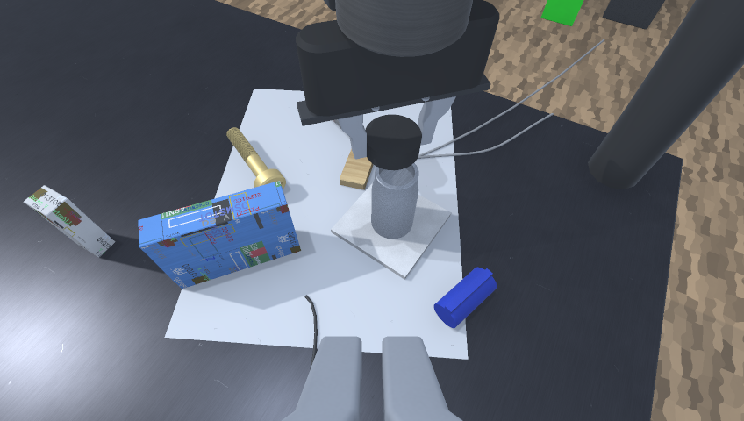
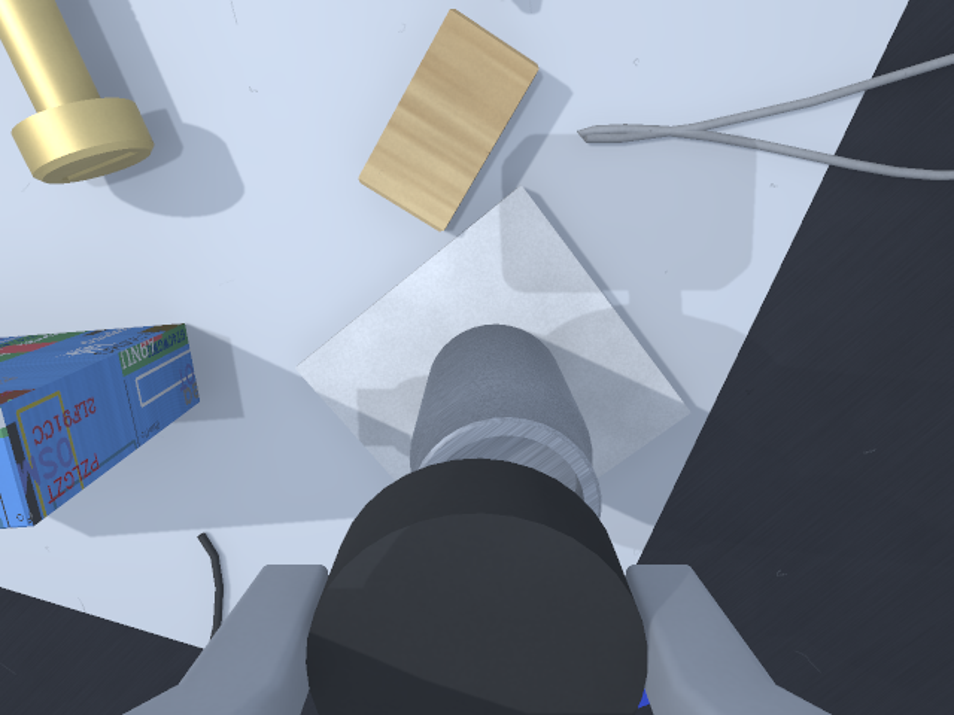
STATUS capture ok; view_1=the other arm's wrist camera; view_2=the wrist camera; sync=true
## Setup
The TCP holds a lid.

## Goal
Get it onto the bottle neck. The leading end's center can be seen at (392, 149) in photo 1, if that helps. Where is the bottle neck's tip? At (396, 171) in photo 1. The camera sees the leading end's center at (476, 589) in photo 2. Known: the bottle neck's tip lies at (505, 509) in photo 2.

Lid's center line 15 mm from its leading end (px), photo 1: (393, 135)
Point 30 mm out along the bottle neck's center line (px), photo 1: (399, 146)
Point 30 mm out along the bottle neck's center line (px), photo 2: (514, 609)
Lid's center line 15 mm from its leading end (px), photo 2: (476, 661)
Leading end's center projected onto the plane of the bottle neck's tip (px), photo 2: (476, 504)
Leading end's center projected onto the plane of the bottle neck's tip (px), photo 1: (390, 171)
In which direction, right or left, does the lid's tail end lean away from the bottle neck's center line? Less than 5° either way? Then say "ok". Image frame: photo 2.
ok
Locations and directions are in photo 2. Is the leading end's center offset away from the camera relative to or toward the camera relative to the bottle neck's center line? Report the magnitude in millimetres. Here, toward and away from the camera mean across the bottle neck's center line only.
Toward, 1.5 mm
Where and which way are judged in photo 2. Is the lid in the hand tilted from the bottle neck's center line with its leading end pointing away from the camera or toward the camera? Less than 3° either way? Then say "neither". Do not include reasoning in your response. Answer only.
neither
